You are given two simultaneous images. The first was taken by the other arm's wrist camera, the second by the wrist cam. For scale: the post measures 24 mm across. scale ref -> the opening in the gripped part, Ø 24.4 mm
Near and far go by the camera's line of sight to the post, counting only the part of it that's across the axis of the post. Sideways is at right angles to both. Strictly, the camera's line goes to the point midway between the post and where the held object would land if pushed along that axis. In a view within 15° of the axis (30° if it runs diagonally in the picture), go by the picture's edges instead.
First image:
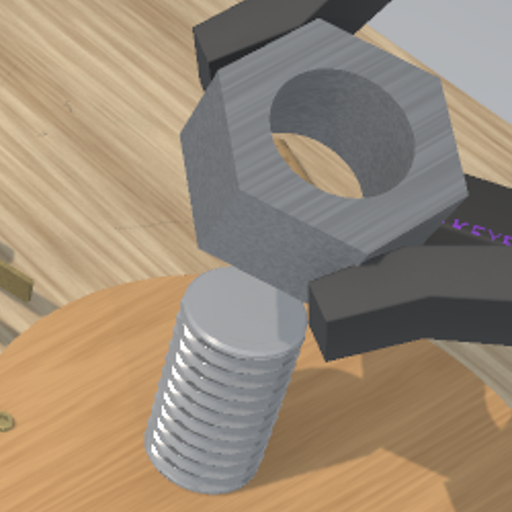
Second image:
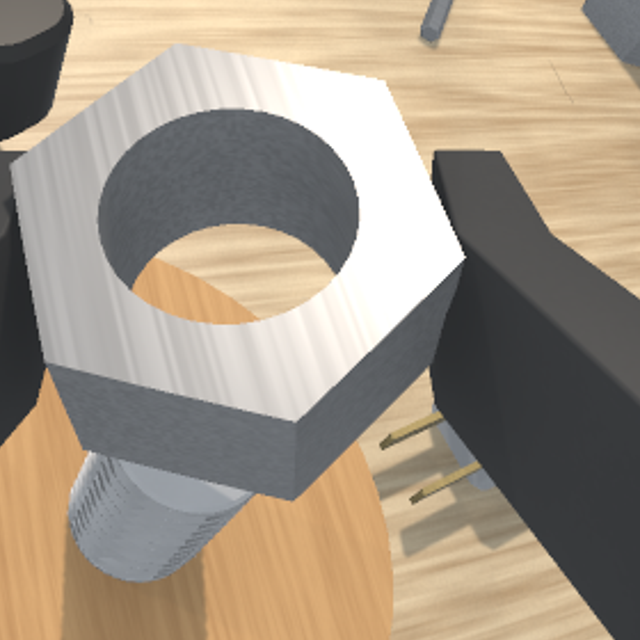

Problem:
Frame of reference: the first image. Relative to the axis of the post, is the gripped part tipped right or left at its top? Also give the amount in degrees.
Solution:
right, 11 deg

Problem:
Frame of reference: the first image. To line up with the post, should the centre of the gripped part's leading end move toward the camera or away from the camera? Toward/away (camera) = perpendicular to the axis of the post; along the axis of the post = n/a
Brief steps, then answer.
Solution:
The first image: lower end at (295,193), post at (246,308)
The second image: lower end at (235,316), post at (195,431)
Let g be the gap along the axis, d the offset away from the first image's camera, and s the offset to the right in the first image
s ≈ 2.2 mm
In the first image it looks 21.2 mm out along the axis: 0.72 g + 0.69 d = 21.2
In the second image it looks -3.5 mm across the axis (right is positive): 0.98 d - 0.18 s = -3.5
Solving: g = 32.5 mm, d = -3.2 mm
So: away

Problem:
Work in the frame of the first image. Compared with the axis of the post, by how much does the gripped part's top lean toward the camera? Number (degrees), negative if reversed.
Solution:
15
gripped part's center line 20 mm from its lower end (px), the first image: (341,133)
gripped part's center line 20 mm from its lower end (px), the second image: (228,211)
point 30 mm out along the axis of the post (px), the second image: (262,334)
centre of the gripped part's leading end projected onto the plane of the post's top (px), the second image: (167,425)
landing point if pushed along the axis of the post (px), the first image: (254,323)
